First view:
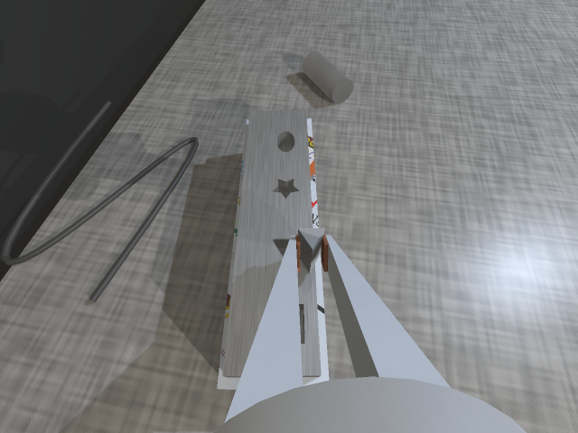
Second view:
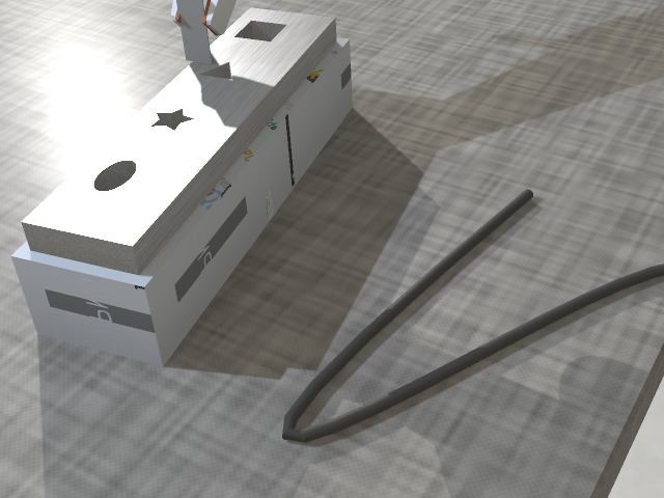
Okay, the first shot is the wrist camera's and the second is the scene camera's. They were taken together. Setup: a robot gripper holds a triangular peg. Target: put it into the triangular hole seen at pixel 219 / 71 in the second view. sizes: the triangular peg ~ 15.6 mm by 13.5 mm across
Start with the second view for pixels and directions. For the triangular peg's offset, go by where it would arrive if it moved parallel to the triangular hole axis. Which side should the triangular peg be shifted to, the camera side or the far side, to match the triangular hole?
The camera side, 17.5 mm.
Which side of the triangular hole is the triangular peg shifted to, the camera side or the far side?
The far side, 17.5 mm.
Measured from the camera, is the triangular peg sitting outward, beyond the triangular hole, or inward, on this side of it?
Outward
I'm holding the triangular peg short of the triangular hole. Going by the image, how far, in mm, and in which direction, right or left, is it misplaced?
7.8 mm, left
